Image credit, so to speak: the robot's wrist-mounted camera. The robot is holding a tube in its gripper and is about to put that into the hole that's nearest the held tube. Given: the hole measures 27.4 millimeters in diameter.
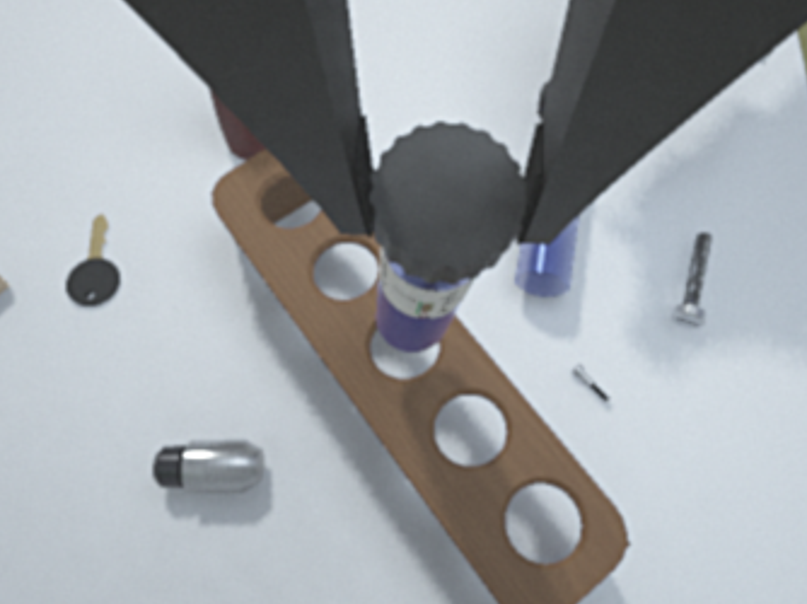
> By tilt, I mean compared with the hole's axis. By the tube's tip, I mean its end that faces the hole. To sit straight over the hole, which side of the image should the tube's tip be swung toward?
Right
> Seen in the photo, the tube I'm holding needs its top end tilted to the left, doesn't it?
Yes
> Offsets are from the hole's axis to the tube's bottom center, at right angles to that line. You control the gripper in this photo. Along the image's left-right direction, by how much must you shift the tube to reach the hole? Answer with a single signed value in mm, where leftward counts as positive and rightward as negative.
+3.4 mm
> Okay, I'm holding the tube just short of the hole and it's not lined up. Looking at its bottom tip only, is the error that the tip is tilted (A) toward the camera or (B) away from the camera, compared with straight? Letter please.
B
